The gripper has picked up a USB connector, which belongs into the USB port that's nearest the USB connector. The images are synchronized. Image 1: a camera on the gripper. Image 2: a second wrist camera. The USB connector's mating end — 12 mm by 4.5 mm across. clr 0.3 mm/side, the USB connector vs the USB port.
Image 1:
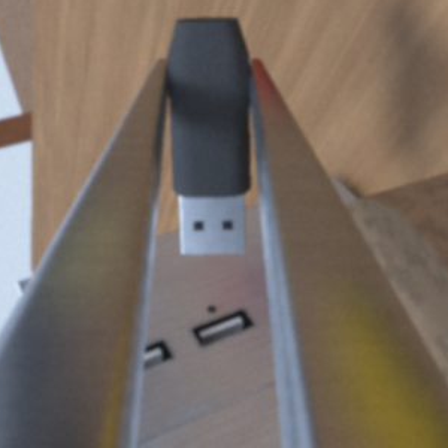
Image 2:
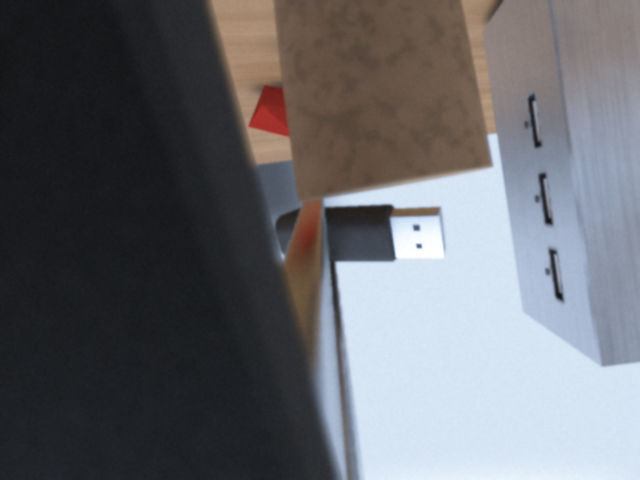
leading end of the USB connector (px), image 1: (213, 249)
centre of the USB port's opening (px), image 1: (223, 327)
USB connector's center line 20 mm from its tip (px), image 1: (210, 147)
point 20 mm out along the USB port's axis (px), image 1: (223, 256)
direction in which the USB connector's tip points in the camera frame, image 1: [0.03, 0.98, 0.20]
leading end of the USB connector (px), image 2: (442, 232)
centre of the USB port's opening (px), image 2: (545, 198)
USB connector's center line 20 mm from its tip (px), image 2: (363, 233)
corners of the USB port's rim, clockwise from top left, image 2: (538, 173), (545, 172), (553, 225), (545, 224)
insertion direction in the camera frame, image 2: [0.98, -0.16, -0.10]
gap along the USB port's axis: 25.8 mm
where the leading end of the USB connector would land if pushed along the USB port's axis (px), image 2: (552, 214)
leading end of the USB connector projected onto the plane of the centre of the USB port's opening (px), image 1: (213, 343)
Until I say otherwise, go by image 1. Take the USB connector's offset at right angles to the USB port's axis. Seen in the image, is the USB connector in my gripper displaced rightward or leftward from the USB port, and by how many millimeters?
Leftward, 1.9 mm
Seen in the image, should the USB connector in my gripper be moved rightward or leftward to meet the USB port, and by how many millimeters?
Rightward, 1.9 mm
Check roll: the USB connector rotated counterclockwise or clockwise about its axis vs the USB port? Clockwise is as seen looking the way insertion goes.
clockwise
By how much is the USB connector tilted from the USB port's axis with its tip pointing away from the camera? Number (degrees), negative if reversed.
-19
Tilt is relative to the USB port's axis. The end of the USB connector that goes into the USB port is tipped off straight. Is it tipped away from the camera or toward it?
toward
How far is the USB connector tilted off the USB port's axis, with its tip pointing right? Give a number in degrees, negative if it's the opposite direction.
+2
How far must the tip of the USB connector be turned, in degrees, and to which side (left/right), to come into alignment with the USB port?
2 degrees, left
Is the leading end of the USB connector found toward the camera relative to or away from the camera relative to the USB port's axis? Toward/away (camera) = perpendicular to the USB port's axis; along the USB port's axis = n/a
toward
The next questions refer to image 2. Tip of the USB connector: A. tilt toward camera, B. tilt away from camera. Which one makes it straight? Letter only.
B
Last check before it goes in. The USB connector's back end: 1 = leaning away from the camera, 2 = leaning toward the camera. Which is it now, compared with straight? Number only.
1
